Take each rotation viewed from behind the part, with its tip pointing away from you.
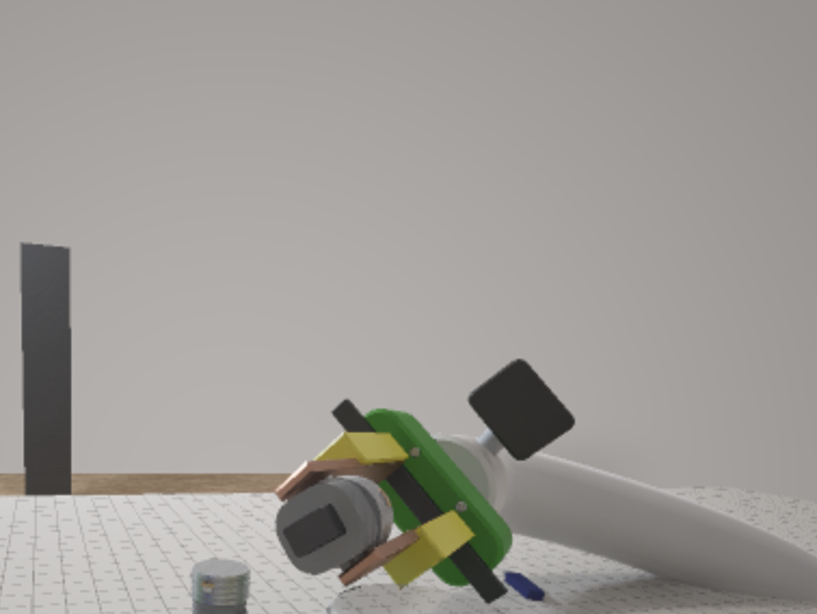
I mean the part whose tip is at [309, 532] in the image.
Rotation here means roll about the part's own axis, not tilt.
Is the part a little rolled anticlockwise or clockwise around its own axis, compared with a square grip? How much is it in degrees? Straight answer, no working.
10° anticlockwise

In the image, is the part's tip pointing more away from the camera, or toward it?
Toward

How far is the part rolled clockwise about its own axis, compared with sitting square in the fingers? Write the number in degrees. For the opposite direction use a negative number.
-10
